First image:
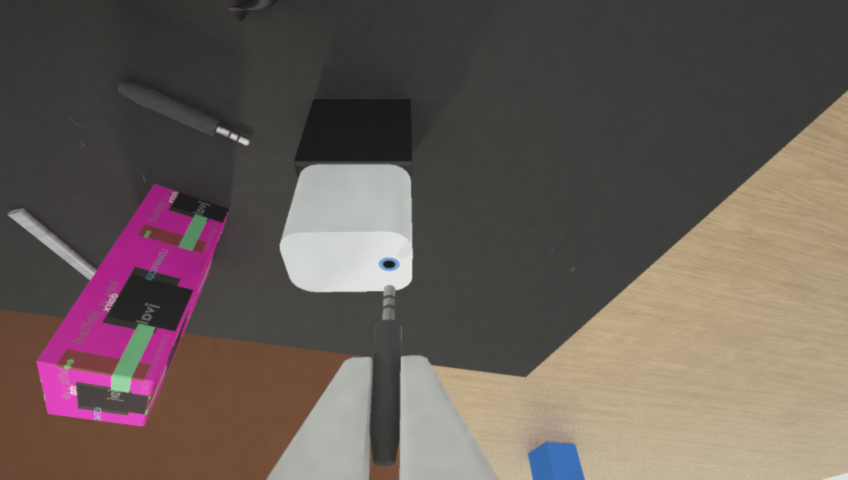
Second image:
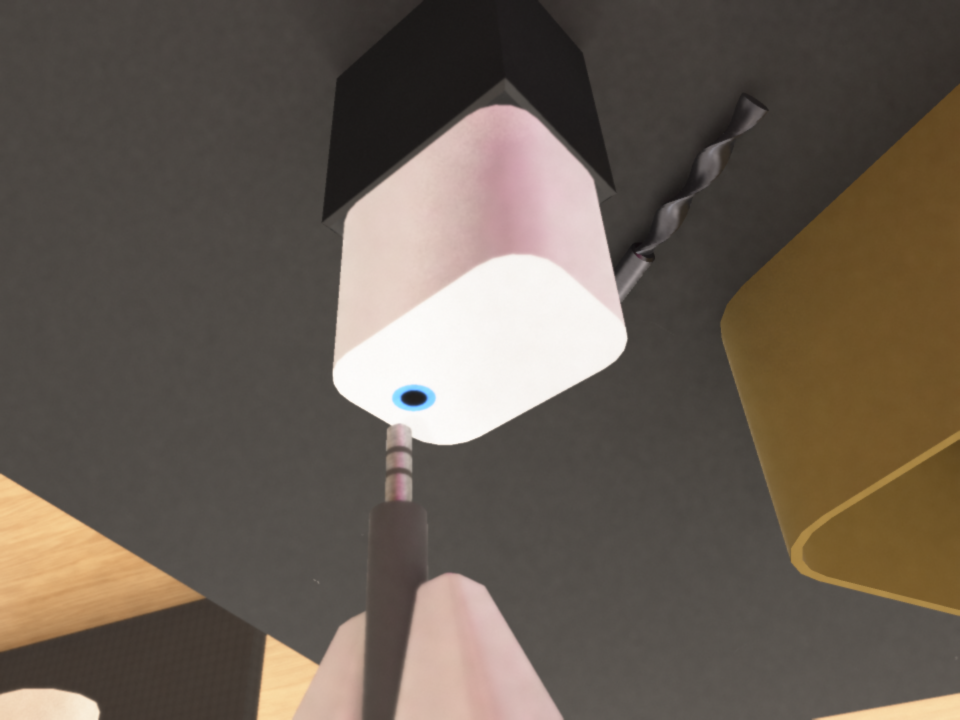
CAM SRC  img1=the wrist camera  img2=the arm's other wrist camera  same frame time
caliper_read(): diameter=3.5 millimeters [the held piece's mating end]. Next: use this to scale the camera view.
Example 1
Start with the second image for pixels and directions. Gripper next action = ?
Move the held piece 2.1 mm to the right and 1.8 mm away from the viewer. Then slide it straight in.
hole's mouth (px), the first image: (389, 264)
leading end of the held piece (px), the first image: (389, 287)
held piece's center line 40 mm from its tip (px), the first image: (385, 420)
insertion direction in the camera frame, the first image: [-0.03, -0.73, 0.69]
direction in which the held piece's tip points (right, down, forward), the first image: [-0.03, -0.73, 0.69]
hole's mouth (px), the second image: (413, 398)
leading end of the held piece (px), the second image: (399, 428)
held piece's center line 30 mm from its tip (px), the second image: (396, 633)
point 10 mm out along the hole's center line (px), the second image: (413, 454)
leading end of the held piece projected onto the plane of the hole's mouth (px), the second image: (399, 390)
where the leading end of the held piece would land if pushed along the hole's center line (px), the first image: (390, 270)
